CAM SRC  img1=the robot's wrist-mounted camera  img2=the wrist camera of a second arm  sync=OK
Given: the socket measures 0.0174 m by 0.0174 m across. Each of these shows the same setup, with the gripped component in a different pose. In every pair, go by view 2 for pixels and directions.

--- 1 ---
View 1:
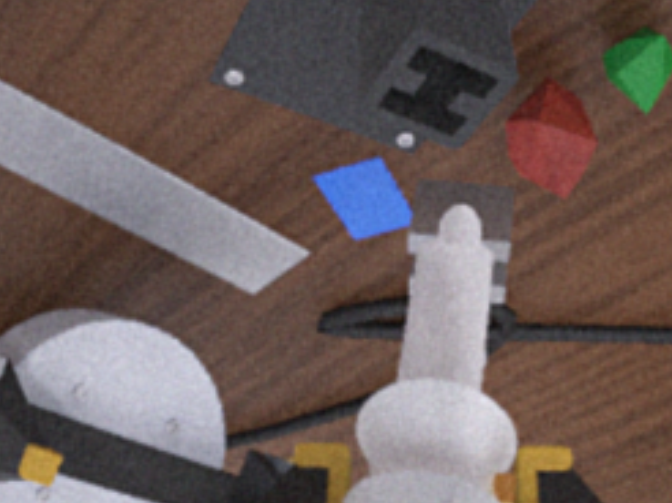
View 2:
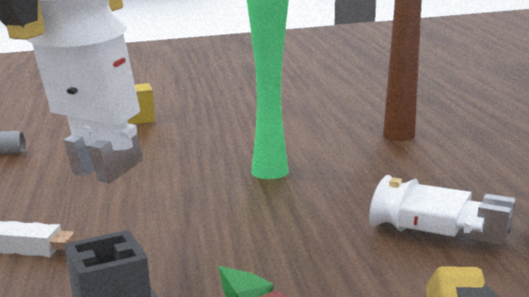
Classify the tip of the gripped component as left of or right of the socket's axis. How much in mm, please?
Right, 4 mm
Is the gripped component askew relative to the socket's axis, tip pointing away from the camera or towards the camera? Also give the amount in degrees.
Away, 6°
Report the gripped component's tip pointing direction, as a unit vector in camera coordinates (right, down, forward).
[0.18, 0.84, 0.52]

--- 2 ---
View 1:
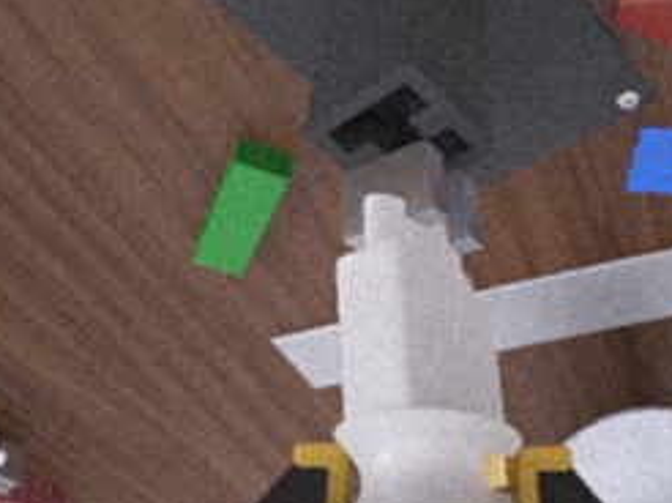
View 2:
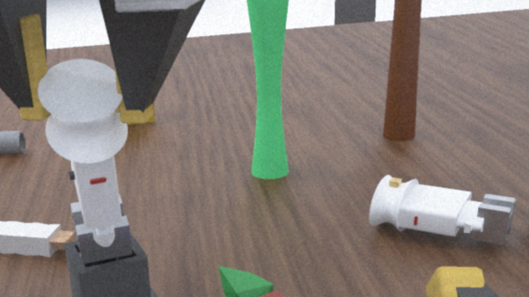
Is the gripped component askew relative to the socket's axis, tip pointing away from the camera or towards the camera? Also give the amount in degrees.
Away, 15°
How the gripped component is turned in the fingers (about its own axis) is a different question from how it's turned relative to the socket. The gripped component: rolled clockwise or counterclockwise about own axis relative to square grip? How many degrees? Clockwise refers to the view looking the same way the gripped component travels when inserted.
Counterclockwise, 31°
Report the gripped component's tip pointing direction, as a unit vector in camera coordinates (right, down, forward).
[0.06, 0.77, 0.64]

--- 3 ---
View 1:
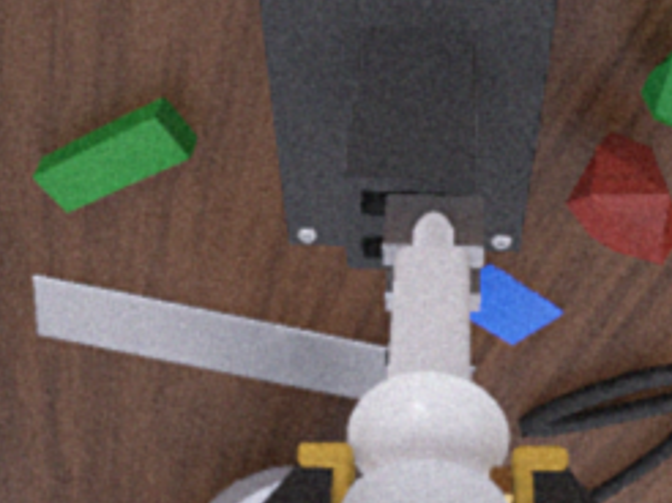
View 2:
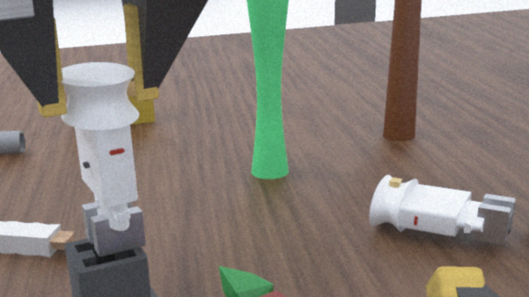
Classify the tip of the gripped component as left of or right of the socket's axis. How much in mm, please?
Right, 4 mm
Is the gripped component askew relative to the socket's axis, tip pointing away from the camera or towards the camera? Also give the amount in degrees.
Towards, 1°
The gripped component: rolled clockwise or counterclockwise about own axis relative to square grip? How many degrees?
0°
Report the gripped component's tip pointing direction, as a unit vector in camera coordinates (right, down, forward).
[0.09, 0.91, 0.41]

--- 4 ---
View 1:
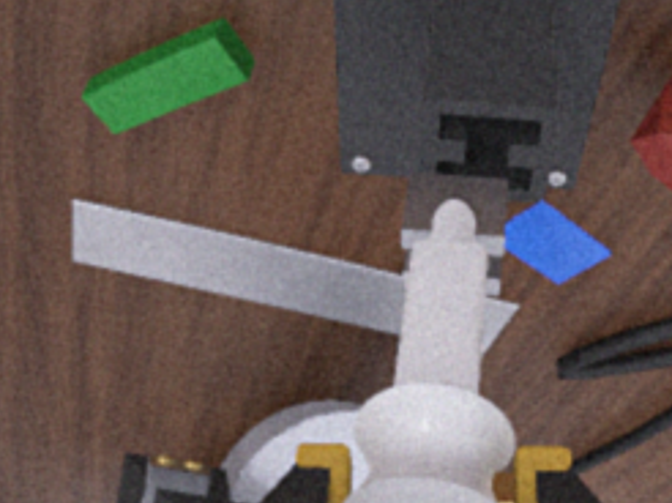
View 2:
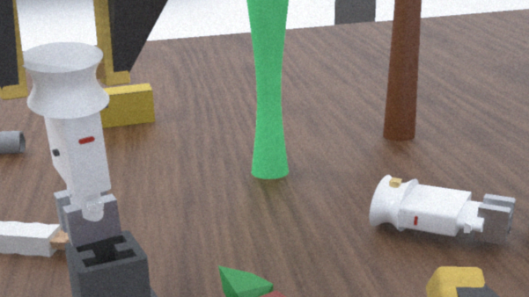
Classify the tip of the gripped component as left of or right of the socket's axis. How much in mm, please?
Left, 4 mm
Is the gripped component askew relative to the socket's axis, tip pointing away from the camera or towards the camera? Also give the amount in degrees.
Away, 3°
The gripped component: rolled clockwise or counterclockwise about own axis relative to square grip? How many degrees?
0°
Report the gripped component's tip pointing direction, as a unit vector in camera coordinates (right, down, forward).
[0.10, 0.88, 0.47]

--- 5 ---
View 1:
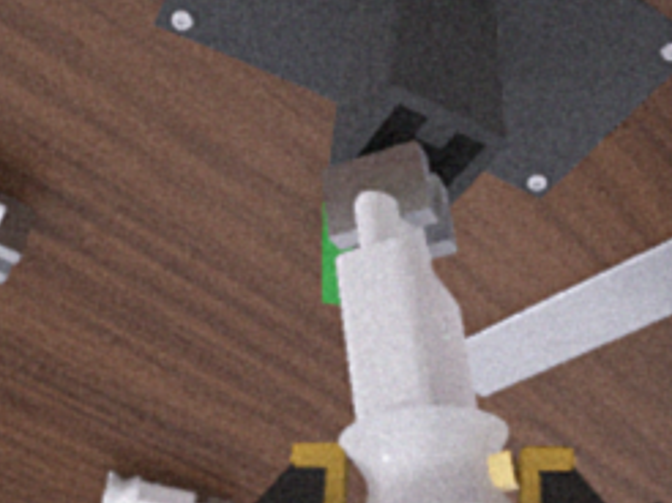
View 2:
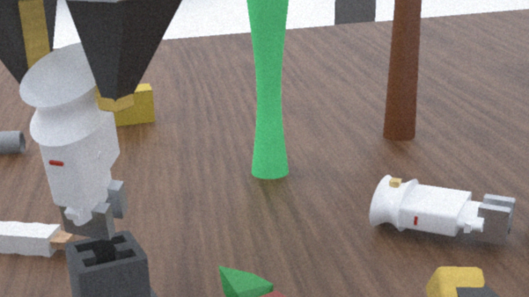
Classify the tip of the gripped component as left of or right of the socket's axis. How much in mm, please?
Left, 1 mm
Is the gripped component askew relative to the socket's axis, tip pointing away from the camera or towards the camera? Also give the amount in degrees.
Away, 17°
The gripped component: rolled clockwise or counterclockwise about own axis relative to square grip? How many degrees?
Counterclockwise, 17°
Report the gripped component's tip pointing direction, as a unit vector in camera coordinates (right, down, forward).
[0.09, 0.74, 0.67]
